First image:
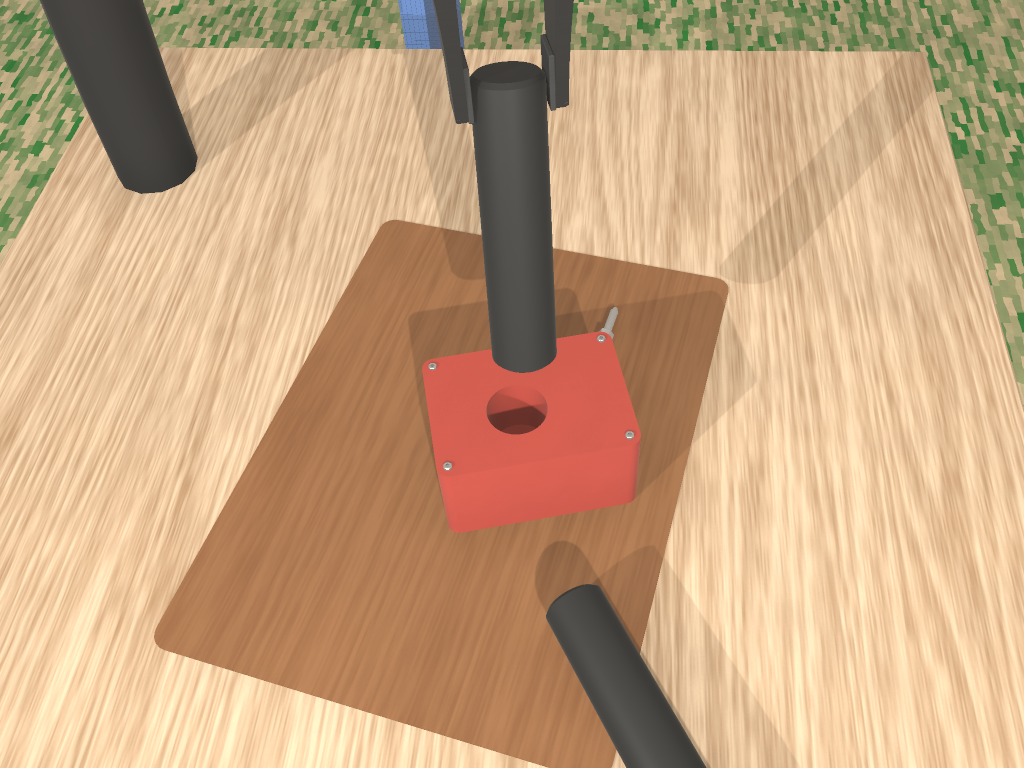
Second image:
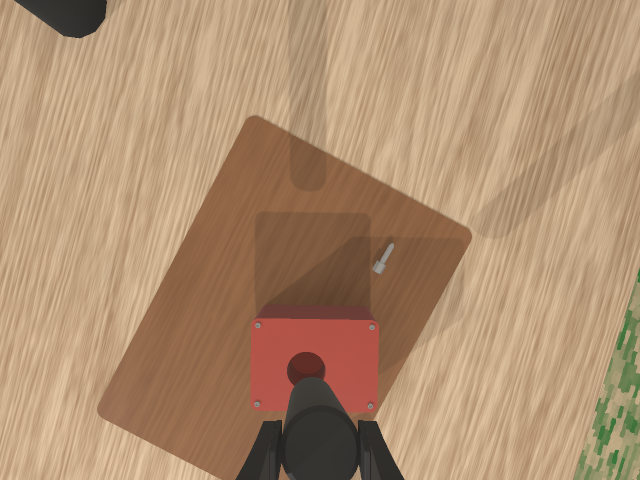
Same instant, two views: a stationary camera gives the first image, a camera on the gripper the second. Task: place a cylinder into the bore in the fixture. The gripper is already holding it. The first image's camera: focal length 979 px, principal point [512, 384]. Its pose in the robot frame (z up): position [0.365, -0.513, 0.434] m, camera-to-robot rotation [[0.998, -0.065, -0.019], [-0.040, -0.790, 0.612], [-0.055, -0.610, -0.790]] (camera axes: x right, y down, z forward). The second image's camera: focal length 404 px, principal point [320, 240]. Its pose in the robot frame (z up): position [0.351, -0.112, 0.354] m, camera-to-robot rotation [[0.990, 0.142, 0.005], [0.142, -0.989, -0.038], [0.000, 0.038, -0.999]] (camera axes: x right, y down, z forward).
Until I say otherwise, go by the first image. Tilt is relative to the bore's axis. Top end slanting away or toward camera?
away
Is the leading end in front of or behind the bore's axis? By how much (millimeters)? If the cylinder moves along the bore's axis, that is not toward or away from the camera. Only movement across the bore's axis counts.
In front, 2.8 mm
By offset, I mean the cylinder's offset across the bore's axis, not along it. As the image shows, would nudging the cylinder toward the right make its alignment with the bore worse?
Yes
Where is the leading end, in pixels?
[524, 356]
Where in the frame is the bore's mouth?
[516, 409]
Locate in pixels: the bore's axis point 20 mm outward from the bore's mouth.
[514, 384]
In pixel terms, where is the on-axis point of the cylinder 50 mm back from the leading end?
[518, 260]
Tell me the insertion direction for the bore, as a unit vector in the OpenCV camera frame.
[0.05, 0.61, 0.79]
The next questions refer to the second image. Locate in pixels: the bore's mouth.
[306, 370]
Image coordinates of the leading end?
[311, 399]
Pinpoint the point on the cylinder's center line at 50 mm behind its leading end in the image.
[314, 412]
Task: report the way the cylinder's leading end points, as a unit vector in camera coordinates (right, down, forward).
[-0.04, 0.25, 0.97]
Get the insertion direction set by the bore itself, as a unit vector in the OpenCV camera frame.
[0.00, -0.04, 1.00]
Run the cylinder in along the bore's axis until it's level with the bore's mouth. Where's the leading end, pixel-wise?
[312, 375]
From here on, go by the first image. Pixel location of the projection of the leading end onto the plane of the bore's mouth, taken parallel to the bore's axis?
[528, 413]
